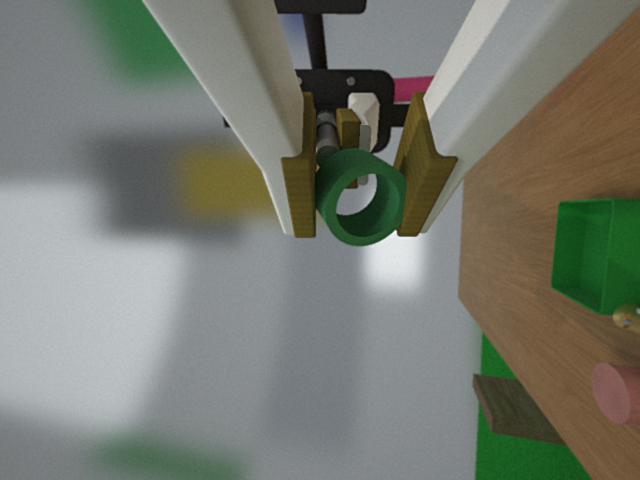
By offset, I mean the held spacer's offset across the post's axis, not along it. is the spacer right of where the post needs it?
yes

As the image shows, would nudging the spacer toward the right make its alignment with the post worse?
Yes

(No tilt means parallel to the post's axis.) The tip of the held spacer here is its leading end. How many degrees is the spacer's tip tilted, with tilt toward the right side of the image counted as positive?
-14°

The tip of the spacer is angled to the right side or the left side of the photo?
It is angled to the left side.

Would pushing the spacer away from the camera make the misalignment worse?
Yes

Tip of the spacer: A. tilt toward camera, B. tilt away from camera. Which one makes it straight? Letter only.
B
